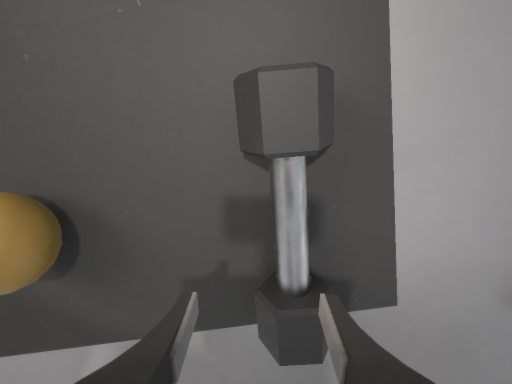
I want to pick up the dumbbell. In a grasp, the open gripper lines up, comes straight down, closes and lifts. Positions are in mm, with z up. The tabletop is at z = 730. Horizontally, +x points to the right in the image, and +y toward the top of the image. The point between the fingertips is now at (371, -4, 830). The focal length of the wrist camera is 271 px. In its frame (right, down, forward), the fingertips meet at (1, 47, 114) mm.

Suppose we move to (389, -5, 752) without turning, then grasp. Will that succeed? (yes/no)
yes

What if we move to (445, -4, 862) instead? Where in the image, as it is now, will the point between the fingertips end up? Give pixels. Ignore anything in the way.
(500, 376)

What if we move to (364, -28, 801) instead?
(246, 304)

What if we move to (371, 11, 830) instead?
(258, 273)

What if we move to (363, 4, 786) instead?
(244, 239)
